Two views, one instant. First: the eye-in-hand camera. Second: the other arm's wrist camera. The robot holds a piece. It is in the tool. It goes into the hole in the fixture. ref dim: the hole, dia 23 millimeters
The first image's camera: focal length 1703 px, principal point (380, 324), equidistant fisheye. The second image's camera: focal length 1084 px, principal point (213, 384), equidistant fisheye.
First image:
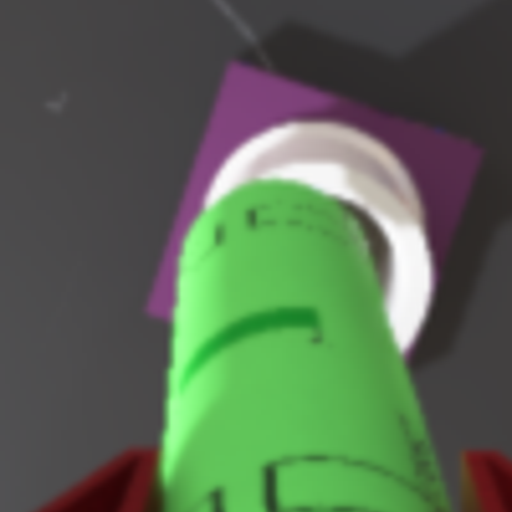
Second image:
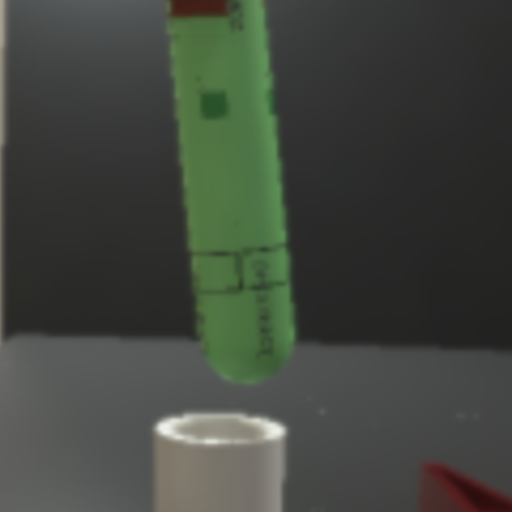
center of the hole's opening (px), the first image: (313, 278)
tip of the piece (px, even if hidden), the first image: (273, 248)
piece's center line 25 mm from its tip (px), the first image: (279, 305)
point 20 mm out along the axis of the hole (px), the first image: (314, 306)
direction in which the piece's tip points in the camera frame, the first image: [-0.09, -0.30, 0.95]
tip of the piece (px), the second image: (251, 381)
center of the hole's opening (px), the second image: (220, 428)
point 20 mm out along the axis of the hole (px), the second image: (222, 346)
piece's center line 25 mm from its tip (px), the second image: (241, 278)
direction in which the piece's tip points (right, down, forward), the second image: [0.10, 0.98, 0.19]
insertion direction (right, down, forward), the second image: [-0.02, 0.98, 0.18]
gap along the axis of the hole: 11.1 mm
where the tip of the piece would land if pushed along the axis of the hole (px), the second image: (249, 426)
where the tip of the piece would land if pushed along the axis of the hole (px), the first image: (275, 235)
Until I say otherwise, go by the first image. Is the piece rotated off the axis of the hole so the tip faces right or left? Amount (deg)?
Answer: 3° left
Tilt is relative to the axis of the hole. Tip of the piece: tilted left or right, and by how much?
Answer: Left by 3°
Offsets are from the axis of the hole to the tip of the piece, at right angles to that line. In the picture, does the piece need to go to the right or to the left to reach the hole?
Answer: It needs to go to the right.
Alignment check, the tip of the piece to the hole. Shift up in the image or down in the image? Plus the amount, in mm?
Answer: 5.8 mm down
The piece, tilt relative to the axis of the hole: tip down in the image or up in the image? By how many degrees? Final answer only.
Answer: 6° up
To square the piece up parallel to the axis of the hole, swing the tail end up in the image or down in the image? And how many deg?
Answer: 6° up
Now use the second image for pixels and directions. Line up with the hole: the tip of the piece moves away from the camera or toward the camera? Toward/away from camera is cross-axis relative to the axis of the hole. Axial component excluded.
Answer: toward
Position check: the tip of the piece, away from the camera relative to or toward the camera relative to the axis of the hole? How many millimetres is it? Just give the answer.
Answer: 3.2 mm away
